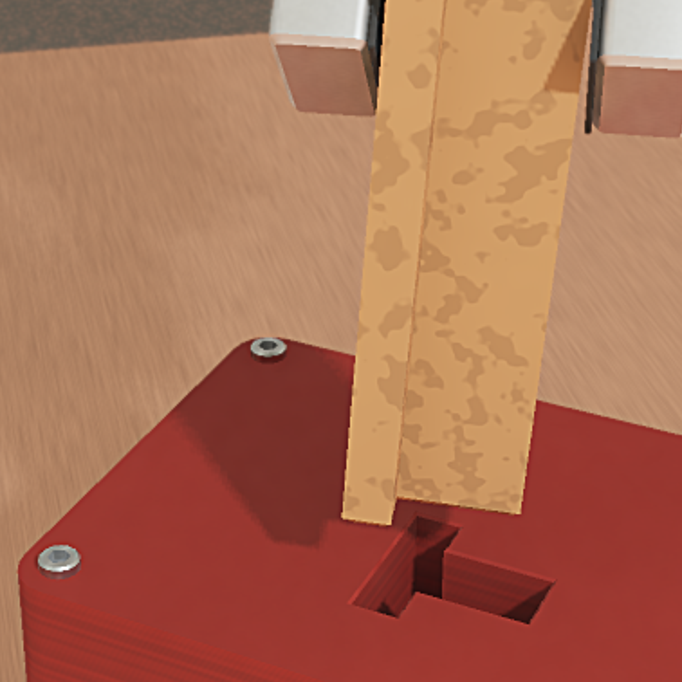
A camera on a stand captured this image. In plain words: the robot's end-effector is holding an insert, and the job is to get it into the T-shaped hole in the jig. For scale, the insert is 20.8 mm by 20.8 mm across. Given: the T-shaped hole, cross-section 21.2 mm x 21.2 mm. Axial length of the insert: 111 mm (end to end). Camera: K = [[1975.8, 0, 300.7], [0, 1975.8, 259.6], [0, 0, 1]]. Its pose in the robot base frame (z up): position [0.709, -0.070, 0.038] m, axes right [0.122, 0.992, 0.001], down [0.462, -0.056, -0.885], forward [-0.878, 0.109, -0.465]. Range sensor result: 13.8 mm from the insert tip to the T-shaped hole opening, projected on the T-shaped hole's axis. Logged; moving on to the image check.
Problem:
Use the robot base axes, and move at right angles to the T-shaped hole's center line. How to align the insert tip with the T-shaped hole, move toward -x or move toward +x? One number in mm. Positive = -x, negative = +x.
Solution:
-0.3
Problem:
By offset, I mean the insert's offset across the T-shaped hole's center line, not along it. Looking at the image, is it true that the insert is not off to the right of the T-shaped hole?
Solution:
Yes
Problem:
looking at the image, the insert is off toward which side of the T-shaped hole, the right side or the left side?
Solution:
the left side
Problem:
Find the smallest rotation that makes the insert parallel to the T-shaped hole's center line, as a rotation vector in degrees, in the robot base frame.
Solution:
[3, -2, 0]
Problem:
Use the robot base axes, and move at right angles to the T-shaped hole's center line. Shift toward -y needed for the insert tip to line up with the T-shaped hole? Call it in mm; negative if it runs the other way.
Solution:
-3.6
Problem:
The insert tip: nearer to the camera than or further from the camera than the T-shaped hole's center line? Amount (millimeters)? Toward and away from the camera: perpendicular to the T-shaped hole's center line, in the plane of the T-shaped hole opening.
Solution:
Nearer, 0.4 mm
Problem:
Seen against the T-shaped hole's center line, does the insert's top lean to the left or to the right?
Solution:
Right
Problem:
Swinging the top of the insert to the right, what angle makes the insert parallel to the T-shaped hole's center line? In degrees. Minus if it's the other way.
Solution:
-3
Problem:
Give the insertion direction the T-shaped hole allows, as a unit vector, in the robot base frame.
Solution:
[0.00, 0.00, -1.00]
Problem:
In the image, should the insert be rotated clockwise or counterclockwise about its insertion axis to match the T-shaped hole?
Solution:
clockwise
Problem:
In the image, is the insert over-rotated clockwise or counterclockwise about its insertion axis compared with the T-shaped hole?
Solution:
counterclockwise
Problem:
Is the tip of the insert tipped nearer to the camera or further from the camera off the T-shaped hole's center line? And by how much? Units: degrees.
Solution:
Further, 2°
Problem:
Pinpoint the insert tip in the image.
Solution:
[437, 488]
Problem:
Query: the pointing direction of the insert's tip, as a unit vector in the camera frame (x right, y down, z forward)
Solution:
[-0.06, 0.87, 0.49]
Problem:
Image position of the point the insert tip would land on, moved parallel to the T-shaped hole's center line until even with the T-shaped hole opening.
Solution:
[433, 578]
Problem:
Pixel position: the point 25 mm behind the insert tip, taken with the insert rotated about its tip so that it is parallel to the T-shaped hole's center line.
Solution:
[443, 310]
